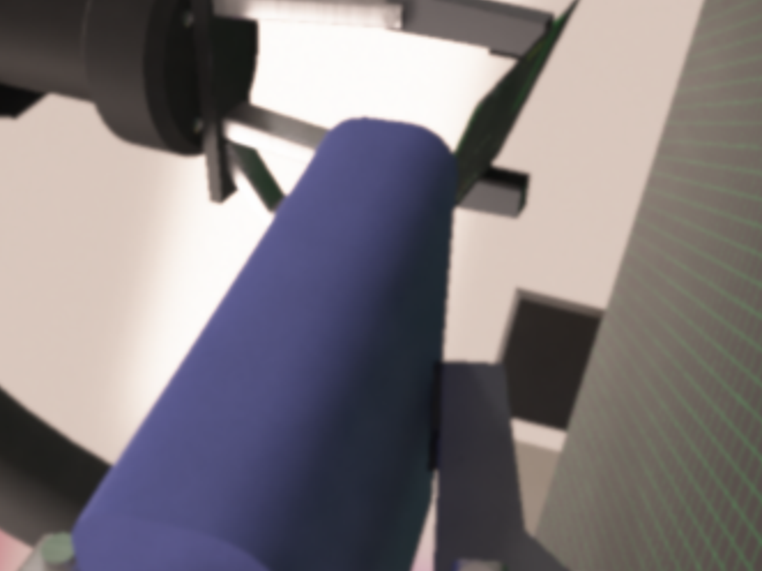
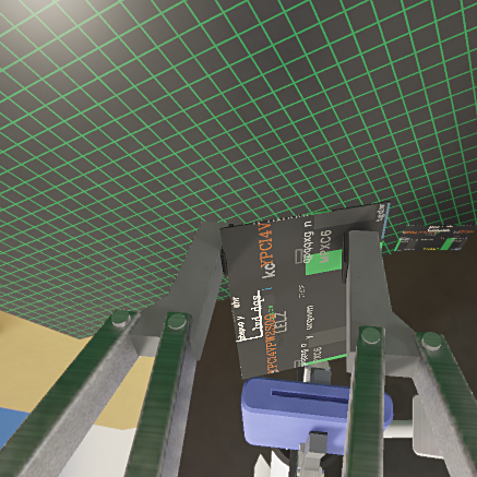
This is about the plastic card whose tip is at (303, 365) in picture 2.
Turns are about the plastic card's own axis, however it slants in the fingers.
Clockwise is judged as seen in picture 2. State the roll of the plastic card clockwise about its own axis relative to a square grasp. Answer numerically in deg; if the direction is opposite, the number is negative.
-19
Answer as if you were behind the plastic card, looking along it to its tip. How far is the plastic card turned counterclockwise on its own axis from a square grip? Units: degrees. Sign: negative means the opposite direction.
19
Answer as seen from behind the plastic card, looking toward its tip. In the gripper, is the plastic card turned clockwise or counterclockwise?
counterclockwise
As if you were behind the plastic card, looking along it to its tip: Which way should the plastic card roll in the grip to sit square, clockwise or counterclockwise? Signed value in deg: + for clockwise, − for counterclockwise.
19
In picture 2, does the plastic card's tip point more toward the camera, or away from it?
away
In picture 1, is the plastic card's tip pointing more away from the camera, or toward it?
toward
